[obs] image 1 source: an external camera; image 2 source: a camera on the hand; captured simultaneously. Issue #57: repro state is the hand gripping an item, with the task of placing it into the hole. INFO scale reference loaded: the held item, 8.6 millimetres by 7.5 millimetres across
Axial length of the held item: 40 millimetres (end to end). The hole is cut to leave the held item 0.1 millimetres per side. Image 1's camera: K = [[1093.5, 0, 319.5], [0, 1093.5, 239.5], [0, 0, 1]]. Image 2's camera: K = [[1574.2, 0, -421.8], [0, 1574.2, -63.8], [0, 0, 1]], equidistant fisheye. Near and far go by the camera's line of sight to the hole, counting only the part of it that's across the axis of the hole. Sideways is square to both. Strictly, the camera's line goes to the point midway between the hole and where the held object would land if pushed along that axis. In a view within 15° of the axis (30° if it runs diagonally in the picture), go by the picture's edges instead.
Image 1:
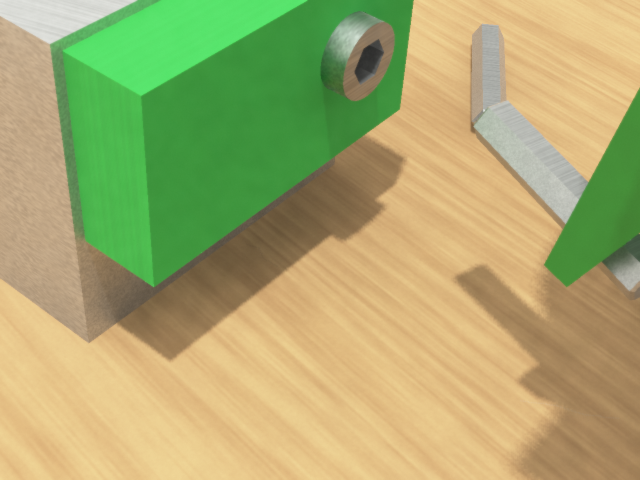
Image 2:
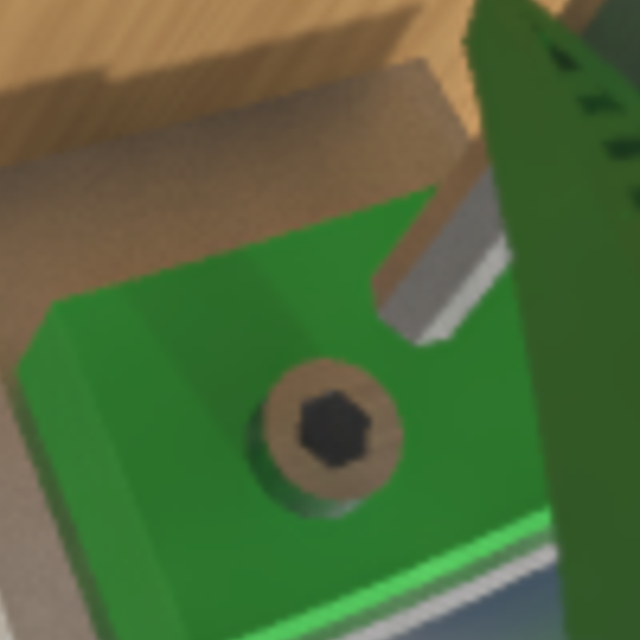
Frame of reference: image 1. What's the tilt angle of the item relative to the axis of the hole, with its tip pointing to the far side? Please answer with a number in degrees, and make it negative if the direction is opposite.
6
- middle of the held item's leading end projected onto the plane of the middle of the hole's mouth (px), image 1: (378, 63)
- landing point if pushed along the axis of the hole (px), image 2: (301, 422)
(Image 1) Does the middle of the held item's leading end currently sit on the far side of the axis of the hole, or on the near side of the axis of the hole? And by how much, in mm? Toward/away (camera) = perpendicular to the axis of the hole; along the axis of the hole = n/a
far side, 3.6 mm
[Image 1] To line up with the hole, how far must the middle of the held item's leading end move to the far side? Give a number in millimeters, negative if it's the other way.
-3.6
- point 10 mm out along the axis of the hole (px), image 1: (414, 83)
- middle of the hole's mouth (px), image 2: (334, 429)
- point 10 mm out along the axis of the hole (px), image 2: (375, 387)
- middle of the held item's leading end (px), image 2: (406, 311)
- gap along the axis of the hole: 24.3 mm
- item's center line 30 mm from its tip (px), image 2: (601, 48)
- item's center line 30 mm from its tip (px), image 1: (606, 237)
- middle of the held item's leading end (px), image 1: (490, 117)
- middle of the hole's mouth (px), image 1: (369, 62)
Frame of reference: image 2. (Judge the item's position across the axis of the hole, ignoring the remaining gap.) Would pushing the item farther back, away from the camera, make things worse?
No
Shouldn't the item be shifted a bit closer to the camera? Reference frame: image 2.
No
